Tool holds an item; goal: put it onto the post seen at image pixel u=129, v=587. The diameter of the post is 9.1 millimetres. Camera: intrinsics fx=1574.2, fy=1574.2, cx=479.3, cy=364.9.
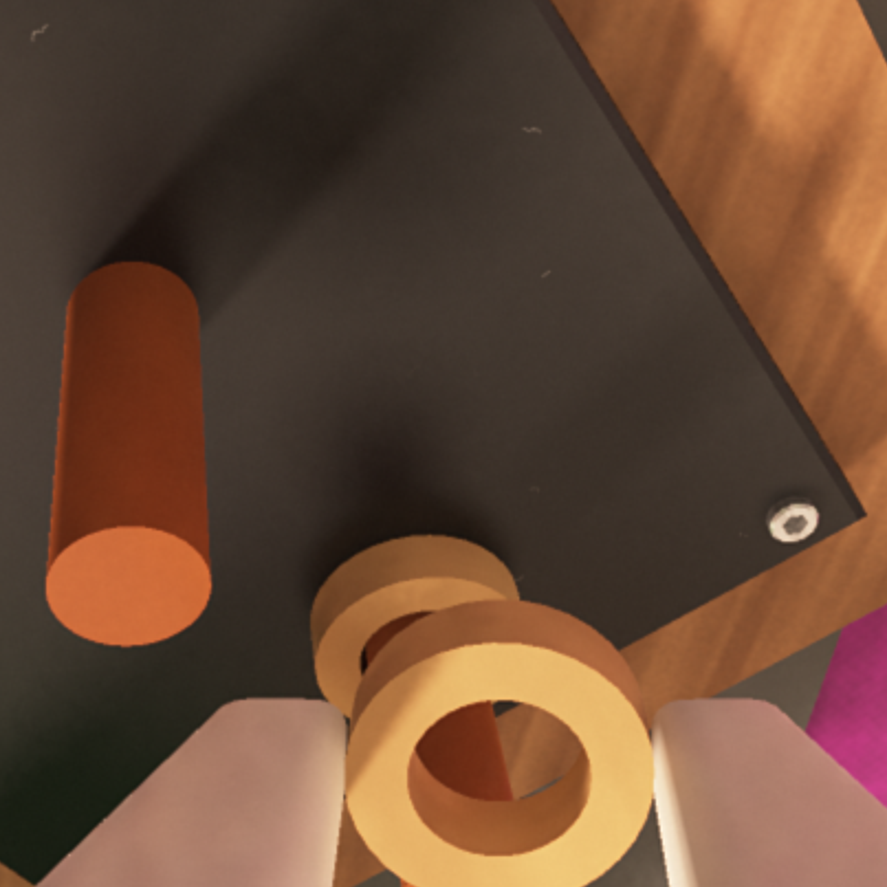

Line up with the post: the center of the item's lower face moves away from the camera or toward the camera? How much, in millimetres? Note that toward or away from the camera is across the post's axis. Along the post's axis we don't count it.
Toward, 10.8 mm

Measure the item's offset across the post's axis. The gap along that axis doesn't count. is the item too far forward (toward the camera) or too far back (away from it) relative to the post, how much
too far back, 10.8 mm

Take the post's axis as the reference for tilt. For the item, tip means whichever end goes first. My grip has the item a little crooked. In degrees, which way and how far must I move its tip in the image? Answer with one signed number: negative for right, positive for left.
9°

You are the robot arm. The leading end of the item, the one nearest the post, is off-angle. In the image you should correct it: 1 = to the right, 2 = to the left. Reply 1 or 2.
2

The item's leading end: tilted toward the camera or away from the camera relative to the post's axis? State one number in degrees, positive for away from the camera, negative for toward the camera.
16
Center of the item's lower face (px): x=498, y=727
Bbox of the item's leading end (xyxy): [351, 597, 645, 850]
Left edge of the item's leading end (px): x=351, y=736
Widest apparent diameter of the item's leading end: 294 px
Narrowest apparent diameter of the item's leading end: 252 px
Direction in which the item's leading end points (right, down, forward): [0.00, -0.34, 0.94]
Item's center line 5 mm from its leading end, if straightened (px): x=513, y=793
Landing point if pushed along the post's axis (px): x=484, y=670
